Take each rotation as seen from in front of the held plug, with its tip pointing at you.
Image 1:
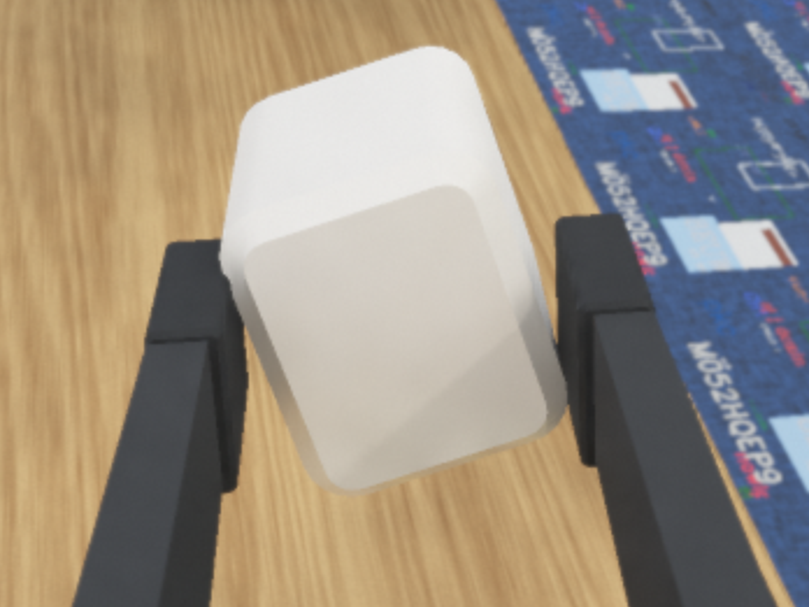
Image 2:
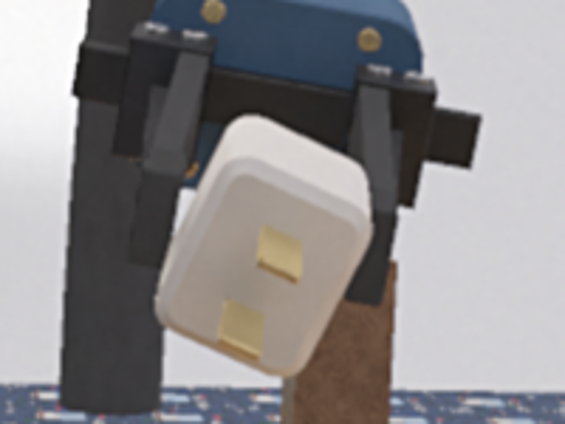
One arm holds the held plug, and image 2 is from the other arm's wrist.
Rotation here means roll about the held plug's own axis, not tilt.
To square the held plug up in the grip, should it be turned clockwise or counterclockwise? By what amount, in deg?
Counterclockwise, 16°

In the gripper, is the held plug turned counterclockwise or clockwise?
Clockwise
